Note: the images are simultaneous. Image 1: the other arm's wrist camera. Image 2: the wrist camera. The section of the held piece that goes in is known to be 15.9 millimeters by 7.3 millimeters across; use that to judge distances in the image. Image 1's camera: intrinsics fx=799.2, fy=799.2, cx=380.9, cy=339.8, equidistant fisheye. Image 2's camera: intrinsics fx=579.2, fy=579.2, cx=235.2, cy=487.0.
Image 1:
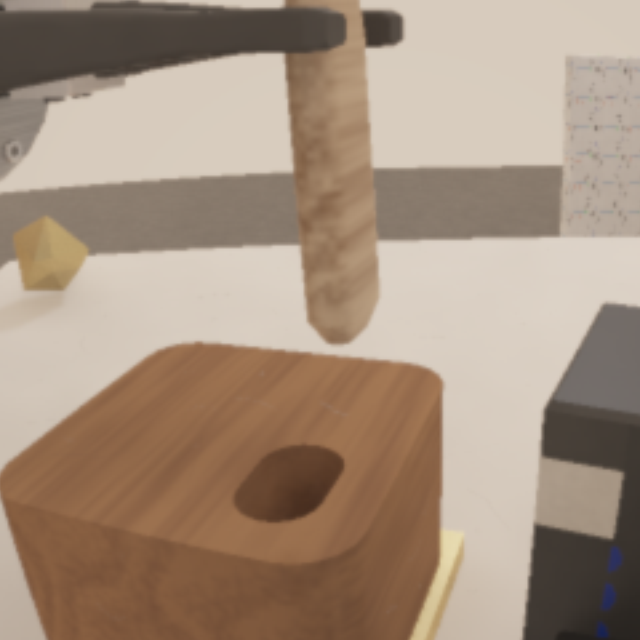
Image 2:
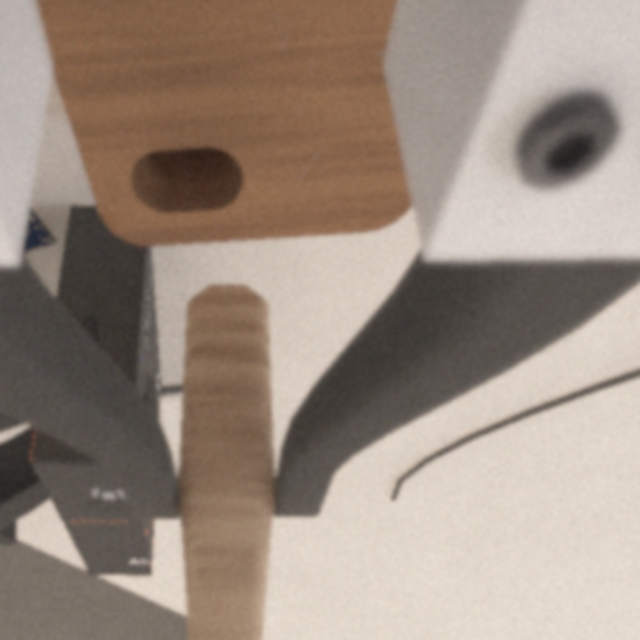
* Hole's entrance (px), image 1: (290,480)
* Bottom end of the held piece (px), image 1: (346,332)
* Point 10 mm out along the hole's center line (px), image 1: (285,424)
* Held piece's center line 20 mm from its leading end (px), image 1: (336,199)
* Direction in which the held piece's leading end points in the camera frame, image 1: [0.06, 0.92, 0.38]
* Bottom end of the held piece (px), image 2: (227,292)
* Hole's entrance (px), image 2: (187,182)
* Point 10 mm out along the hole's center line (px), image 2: (186,217)
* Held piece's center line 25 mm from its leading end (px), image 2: (227,397)
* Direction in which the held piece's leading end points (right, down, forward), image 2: [0.00, -0.89, 0.46]
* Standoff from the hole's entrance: 22.5 mm
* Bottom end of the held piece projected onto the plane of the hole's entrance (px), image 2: (227,212)
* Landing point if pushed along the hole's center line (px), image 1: (352,463)

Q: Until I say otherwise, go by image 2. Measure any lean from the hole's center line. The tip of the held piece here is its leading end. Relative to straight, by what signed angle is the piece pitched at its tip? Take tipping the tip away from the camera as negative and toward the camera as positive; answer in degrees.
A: -2°

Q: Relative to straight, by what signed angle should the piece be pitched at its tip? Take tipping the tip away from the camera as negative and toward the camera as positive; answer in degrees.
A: +2°

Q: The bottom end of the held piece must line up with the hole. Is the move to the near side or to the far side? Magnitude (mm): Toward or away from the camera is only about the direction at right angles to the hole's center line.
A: 6.8 mm to the near side

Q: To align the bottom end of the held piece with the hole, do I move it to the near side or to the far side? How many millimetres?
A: 6.8 mm to the near side

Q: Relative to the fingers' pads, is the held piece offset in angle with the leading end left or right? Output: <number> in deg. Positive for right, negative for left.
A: 1

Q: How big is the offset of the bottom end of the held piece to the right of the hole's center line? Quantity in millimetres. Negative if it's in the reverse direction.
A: 8.3

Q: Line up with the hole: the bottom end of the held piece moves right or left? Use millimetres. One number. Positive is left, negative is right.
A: 8.3

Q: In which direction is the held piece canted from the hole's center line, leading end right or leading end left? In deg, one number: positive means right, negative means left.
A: 1
